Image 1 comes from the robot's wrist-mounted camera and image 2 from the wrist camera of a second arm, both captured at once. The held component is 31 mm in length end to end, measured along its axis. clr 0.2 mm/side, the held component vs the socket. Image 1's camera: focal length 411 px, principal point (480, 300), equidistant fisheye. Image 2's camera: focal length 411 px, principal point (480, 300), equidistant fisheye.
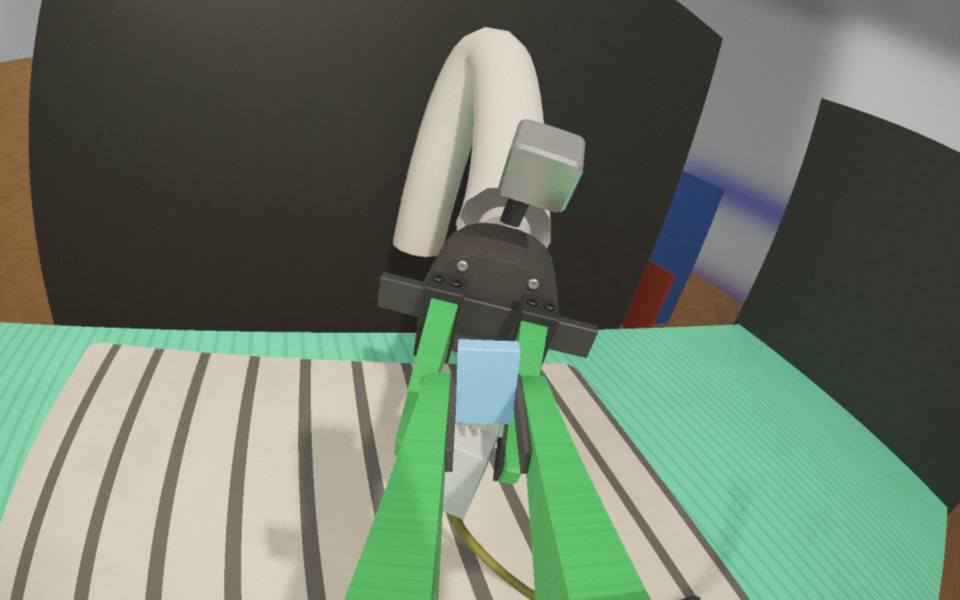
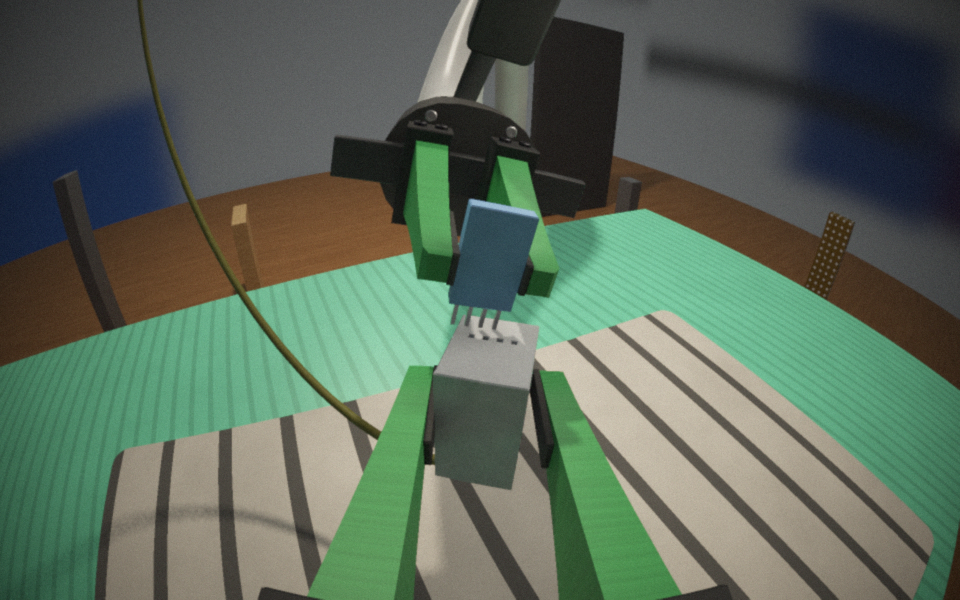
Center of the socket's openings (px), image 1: (466, 424)
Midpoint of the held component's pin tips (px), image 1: (481, 435)
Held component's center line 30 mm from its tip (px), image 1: (488, 347)
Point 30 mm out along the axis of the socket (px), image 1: (490, 344)
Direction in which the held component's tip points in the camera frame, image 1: [-0.05, 0.90, 0.44]
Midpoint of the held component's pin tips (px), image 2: (473, 325)
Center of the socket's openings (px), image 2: (492, 339)
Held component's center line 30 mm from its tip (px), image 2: (503, 211)
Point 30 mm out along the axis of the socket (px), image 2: (502, 217)
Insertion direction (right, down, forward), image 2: [-0.05, 0.89, 0.46]
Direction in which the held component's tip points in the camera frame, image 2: [-0.22, 0.84, 0.49]
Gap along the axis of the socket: 1 mm
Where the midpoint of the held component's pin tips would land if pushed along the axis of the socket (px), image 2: (472, 329)
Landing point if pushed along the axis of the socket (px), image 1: (481, 437)

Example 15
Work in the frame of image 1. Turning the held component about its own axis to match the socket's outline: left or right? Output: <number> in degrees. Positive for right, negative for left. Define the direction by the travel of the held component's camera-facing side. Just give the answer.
-19

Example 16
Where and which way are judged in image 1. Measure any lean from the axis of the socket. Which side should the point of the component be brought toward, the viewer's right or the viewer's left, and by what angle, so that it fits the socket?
The viewer's left, 10°

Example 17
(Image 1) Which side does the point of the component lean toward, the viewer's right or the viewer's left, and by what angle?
The viewer's right, 10°

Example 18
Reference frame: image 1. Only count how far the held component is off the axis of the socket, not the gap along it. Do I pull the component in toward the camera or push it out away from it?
Push it out away from the camera, 3 mm.
